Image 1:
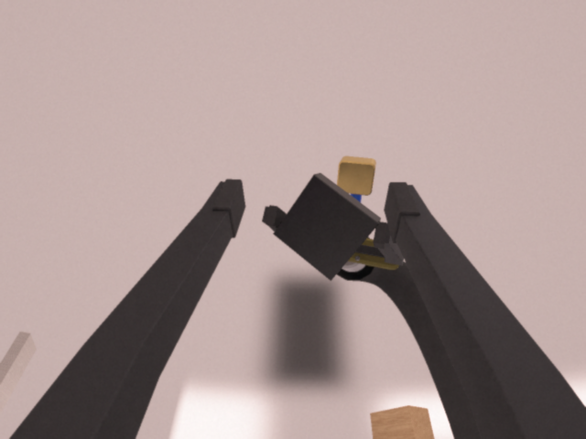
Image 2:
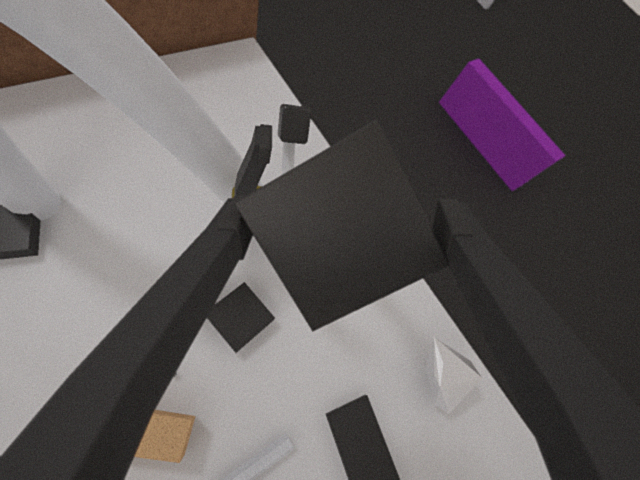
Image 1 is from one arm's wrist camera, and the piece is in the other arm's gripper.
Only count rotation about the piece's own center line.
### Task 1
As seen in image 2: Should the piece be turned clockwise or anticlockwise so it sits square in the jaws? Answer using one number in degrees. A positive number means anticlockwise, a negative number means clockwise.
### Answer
-30
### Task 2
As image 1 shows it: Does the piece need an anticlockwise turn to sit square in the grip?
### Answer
Yes
